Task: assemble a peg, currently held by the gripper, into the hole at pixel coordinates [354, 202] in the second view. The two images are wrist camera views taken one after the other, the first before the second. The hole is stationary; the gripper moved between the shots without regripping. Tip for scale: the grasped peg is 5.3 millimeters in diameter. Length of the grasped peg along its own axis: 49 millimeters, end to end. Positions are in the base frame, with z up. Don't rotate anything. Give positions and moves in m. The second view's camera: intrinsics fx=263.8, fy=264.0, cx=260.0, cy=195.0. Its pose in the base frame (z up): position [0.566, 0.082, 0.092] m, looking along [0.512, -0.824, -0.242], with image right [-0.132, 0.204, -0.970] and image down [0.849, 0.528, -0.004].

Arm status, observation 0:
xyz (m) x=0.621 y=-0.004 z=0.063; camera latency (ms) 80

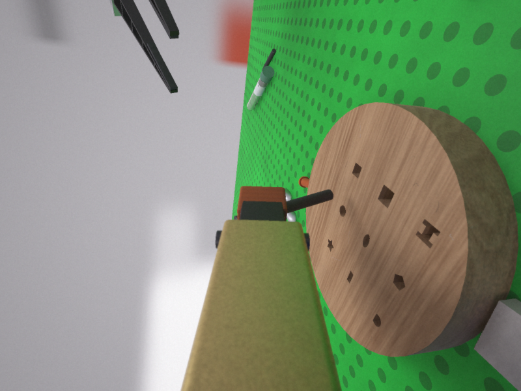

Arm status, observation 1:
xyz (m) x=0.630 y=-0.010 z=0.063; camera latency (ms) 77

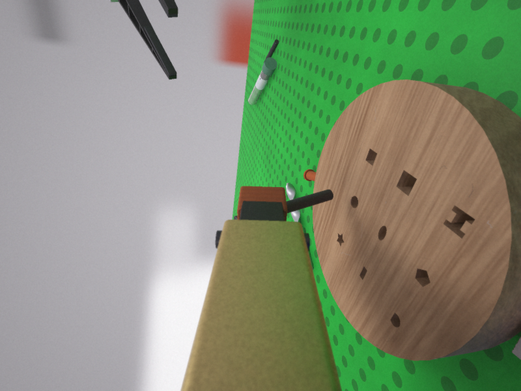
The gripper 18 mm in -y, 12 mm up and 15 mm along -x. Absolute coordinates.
x=0.615 y=-0.028 z=0.075
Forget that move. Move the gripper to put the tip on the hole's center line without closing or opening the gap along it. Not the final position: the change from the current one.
x=0.001 y=0.006 z=0.000
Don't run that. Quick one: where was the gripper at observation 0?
x=0.621 y=-0.004 z=0.063
